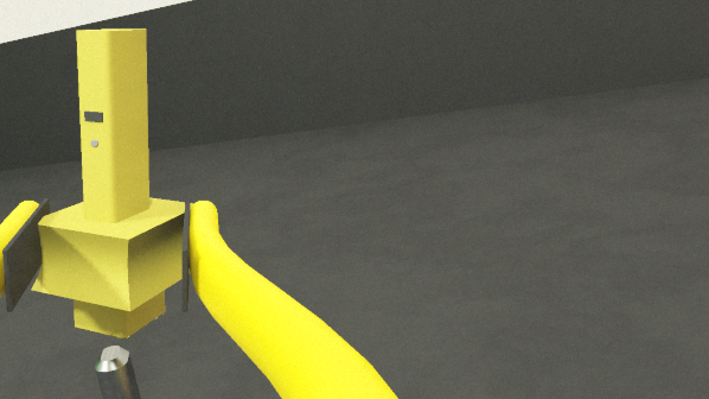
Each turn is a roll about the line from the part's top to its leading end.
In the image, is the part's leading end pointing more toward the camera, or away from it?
away
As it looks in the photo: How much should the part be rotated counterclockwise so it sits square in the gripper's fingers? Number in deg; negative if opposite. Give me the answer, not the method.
28
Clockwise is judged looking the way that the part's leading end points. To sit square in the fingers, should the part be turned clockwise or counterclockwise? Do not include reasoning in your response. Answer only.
counterclockwise
